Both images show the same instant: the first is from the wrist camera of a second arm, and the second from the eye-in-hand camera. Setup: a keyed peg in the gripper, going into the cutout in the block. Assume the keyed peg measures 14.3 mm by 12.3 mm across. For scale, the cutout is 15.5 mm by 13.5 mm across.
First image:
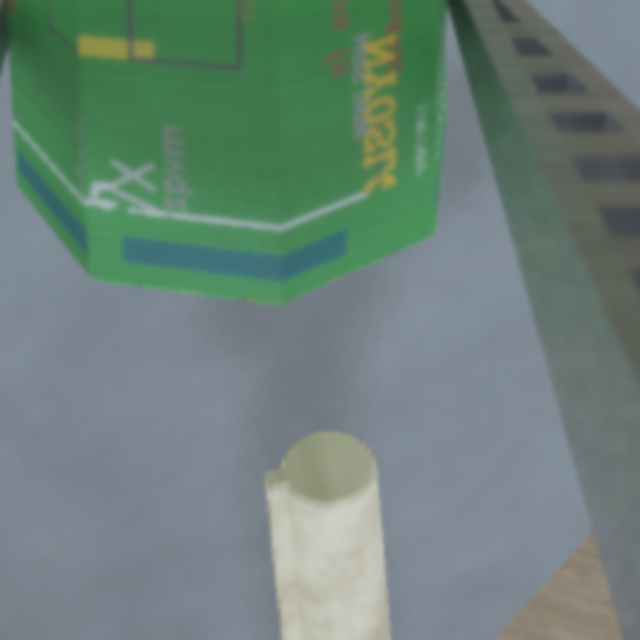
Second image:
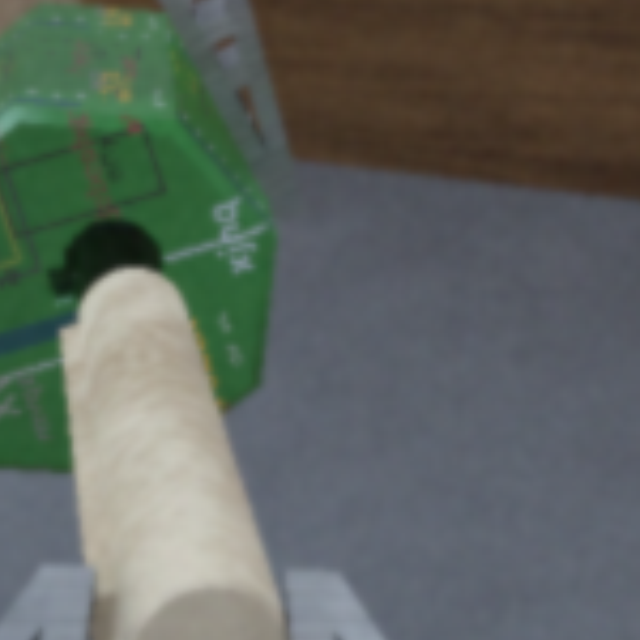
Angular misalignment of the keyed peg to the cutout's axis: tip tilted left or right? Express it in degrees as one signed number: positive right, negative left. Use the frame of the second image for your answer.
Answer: -4

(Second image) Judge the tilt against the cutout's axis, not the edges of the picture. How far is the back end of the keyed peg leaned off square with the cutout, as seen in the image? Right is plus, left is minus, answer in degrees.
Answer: 4°

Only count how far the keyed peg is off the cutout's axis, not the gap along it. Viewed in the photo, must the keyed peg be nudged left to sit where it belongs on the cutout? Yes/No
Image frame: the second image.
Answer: Yes

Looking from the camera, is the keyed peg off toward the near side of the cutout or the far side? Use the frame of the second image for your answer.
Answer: Near side

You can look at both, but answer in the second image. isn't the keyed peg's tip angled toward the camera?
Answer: no

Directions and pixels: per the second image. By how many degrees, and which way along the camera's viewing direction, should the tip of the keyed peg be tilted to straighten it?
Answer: 2° toward the camera

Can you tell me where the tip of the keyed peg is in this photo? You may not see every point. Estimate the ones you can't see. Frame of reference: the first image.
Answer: x=328, y=465

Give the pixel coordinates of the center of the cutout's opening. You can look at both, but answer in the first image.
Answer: x=285, y=181

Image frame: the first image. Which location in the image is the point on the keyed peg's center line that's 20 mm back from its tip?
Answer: x=340, y=597

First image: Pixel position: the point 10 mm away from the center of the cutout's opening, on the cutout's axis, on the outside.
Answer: x=286, y=252

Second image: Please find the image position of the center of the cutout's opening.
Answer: x=113, y=268

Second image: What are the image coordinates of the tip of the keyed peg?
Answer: x=132, y=319

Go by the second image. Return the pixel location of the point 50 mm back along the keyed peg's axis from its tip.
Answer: x=169, y=482

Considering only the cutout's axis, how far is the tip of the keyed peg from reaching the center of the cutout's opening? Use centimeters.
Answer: 3.75 cm

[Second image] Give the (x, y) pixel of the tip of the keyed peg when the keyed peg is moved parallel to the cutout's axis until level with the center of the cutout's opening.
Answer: x=131, y=226

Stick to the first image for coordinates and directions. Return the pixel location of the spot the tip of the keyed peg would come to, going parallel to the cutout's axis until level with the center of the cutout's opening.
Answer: x=326, y=199

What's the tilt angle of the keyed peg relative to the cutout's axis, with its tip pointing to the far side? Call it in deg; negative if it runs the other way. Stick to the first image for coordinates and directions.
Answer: 0

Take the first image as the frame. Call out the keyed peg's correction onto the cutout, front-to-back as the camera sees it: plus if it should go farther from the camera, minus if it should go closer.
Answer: +3.9 mm

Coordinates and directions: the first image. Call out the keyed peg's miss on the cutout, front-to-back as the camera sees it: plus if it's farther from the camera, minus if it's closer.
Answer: -3.9 mm
